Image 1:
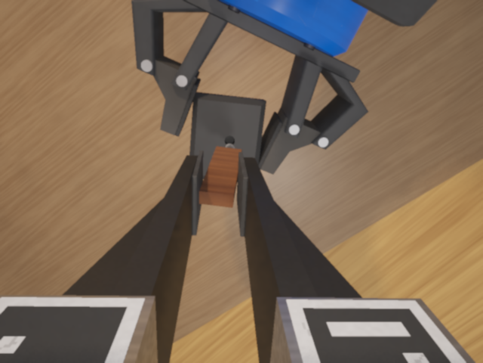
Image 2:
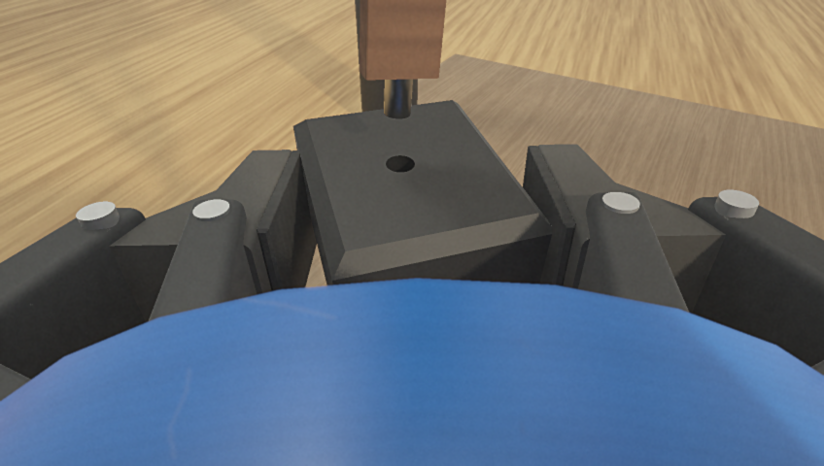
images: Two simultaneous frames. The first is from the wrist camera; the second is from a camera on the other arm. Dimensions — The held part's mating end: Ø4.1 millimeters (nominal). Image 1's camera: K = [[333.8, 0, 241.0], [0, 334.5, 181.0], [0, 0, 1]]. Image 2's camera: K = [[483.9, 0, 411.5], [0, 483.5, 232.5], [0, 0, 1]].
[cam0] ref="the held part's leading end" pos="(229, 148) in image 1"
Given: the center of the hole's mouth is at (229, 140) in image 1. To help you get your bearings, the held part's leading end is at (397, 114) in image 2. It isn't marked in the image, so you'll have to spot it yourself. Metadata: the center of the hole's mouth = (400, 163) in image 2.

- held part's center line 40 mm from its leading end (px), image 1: (218, 188)
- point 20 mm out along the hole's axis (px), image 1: (230, 149)
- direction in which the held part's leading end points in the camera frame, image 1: [0.06, -0.42, 0.90]
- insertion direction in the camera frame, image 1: [-0.05, -0.29, 0.96]
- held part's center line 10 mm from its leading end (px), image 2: (400, 45)
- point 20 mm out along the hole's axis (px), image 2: (401, 38)
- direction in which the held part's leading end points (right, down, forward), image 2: [-0.07, 0.83, 0.55]
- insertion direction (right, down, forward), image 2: [-0.02, 0.73, 0.68]
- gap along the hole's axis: 7.9 mm
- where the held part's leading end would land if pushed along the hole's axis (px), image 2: (397, 157)
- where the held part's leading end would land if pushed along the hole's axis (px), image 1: (229, 144)

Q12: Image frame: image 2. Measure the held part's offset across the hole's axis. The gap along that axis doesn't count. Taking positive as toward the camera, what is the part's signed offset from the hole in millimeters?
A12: -1.7 mm

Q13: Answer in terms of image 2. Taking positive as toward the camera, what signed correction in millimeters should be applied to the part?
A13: +1.7 mm

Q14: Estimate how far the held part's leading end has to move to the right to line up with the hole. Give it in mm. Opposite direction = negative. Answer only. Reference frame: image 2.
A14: 0.5

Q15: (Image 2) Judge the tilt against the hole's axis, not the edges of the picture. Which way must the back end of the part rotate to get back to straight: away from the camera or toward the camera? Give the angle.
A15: Toward the camera, 10°

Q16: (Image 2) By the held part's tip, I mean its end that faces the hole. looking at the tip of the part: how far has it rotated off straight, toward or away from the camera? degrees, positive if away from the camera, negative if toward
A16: -10°

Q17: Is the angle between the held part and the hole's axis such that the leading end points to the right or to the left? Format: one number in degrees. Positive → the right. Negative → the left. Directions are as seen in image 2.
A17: -3

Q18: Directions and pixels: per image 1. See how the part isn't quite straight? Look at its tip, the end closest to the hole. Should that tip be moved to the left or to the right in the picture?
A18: Left
